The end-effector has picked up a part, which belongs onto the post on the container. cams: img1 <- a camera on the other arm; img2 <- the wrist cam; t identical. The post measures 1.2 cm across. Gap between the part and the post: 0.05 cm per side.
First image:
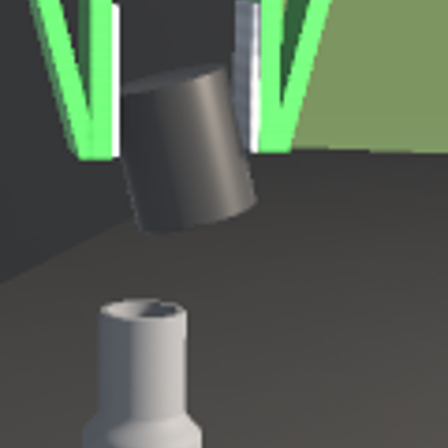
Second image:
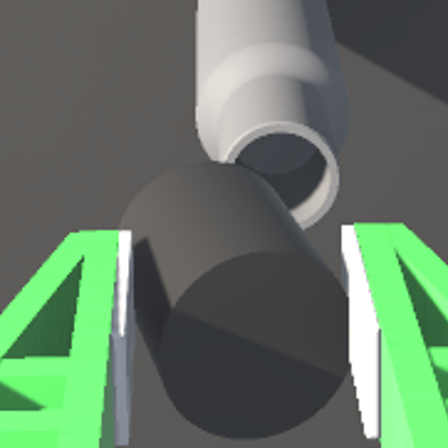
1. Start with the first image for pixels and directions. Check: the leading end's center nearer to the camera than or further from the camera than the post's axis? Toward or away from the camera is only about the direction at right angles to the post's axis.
Further
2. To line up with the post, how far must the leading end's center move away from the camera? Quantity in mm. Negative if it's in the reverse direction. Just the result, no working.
-2.7
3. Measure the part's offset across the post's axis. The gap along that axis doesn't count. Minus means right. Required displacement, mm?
7.4 mm
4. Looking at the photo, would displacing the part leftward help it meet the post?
Yes
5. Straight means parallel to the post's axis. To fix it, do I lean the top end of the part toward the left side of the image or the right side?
Right side
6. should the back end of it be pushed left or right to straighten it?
right
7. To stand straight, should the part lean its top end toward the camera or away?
away
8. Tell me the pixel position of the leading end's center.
x=197, y=215
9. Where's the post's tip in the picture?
x=142, y=309
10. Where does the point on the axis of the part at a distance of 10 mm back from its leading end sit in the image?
x=180, y=145
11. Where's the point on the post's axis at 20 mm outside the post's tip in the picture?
x=143, y=166
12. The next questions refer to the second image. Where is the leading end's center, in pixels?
x=202, y=245
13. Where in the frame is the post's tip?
x=280, y=179
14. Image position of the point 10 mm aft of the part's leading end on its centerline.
x=229, y=294
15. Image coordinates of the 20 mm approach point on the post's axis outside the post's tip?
x=290, y=267
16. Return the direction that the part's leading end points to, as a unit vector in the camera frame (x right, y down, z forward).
[-0.23, -0.21, 0.95]
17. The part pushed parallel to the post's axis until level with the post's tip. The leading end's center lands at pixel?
x=202, y=190
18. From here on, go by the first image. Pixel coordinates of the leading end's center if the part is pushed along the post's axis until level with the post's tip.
x=195, y=306
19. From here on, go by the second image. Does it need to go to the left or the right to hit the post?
right
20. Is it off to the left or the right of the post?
left
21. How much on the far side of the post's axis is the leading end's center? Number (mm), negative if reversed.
+0.7
